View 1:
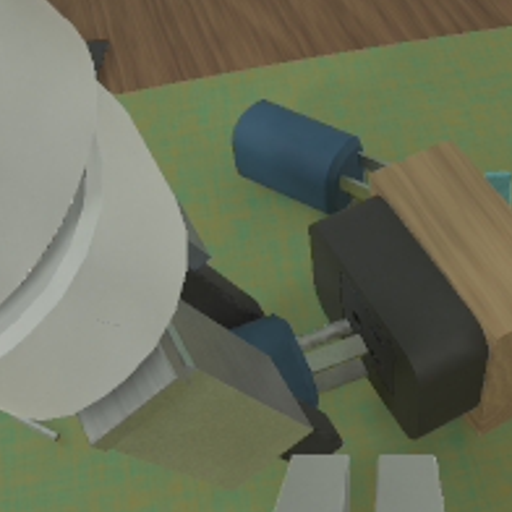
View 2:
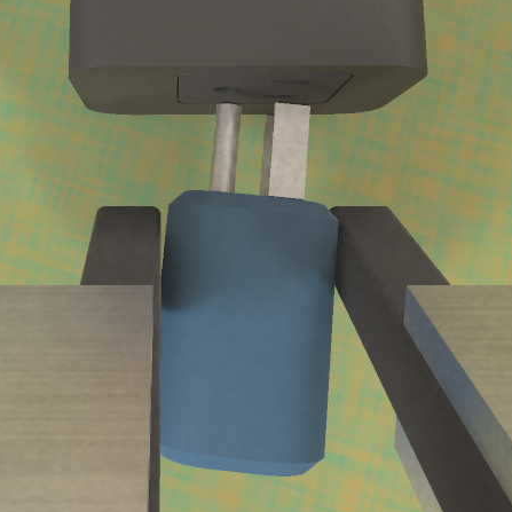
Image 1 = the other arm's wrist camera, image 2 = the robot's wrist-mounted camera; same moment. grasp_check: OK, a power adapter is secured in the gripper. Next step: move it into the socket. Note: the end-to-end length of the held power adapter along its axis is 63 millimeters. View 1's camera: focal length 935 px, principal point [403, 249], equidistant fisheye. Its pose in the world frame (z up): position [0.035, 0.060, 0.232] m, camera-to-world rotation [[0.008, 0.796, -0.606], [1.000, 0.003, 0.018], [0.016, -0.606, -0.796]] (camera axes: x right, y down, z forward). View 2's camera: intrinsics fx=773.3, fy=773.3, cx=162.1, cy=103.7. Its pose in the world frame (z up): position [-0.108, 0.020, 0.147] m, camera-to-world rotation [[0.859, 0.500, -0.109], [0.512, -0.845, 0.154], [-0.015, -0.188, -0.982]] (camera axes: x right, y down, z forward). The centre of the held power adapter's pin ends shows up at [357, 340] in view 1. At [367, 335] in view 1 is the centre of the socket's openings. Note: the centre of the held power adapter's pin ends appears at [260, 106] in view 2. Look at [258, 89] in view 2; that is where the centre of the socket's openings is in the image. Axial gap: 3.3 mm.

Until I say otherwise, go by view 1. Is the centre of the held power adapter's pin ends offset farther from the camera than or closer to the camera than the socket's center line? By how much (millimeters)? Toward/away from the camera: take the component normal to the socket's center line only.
0.0 mm

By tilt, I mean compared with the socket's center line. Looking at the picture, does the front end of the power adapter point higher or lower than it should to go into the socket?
lower

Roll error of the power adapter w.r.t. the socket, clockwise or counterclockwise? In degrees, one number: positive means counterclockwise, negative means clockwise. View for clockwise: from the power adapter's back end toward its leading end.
-1

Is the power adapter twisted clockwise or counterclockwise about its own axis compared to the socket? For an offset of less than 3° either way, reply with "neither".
neither

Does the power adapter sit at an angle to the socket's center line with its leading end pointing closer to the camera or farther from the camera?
closer
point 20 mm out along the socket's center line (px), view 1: [306, 365]
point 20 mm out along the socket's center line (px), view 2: [261, 194]
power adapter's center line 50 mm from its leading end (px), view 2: [237, 380]
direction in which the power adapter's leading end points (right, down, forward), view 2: [0.10, -0.98, 0.19]
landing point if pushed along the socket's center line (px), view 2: [259, 89]
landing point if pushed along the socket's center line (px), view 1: [367, 335]
